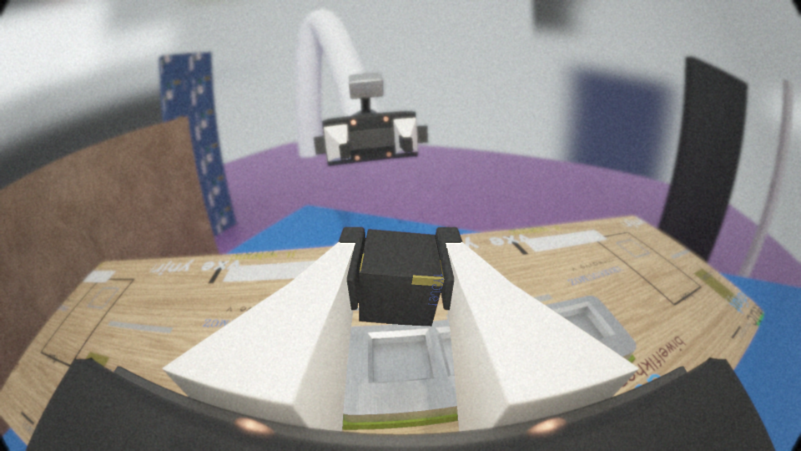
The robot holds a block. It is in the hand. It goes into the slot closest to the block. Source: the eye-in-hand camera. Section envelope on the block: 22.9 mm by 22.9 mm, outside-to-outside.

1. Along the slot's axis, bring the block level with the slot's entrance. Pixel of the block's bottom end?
(398, 371)

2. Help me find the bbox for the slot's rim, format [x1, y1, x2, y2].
[371, 331, 434, 379]

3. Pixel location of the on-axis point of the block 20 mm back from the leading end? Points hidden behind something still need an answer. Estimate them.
(401, 252)

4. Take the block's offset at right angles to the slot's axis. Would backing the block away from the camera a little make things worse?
No

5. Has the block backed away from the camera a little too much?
No

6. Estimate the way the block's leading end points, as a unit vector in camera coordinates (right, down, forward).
[-0.10, 0.86, 0.49]

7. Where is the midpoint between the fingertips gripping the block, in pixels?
(400, 241)

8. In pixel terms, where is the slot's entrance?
(401, 354)

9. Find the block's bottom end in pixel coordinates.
(396, 299)

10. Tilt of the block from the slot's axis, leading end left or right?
left

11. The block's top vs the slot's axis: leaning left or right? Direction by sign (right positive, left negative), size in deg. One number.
6

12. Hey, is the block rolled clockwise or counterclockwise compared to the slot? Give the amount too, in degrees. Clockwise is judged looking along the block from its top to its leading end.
clockwise, 5°

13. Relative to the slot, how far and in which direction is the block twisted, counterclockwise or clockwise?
It's twisted 5° clockwise.

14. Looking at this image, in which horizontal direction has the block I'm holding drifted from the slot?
To the left.

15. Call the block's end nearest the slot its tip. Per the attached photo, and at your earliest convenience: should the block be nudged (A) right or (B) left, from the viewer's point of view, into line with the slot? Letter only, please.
A

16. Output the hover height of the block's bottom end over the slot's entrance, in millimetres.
43.9 mm

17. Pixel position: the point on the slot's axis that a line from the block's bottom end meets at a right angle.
(399, 281)
